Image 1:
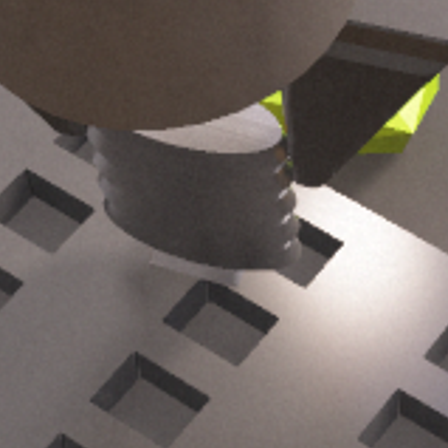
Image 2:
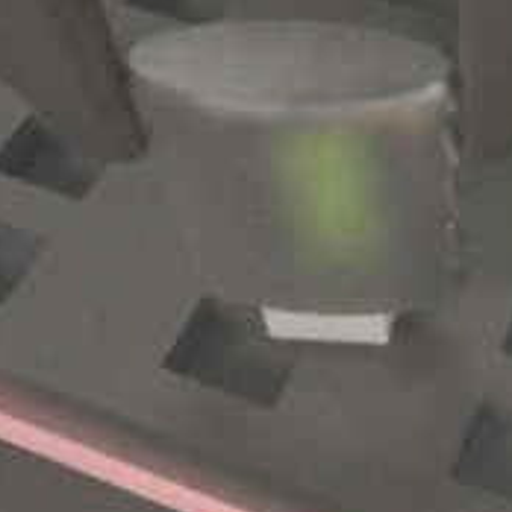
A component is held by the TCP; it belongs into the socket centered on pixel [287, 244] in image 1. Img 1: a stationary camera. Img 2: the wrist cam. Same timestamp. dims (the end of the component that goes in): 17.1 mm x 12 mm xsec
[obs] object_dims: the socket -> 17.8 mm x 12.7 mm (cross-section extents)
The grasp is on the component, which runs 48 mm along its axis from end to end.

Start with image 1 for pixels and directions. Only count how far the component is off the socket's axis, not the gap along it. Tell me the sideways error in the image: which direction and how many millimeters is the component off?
Left, 15 mm

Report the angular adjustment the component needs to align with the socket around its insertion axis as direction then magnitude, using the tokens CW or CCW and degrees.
CW 16.4

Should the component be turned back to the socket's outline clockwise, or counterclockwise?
clockwise

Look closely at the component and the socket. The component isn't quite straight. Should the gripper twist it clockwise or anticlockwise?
clockwise

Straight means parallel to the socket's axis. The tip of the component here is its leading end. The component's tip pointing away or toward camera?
away

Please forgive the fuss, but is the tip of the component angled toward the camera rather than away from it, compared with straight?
No

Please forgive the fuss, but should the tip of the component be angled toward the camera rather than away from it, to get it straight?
Yes

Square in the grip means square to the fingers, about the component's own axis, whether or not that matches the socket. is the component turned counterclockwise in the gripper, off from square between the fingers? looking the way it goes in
no

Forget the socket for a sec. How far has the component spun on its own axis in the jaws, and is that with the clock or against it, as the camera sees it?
4.1 degrees with the clock

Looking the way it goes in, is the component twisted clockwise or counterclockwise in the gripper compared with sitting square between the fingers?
It's twisted clockwise in the gripper.
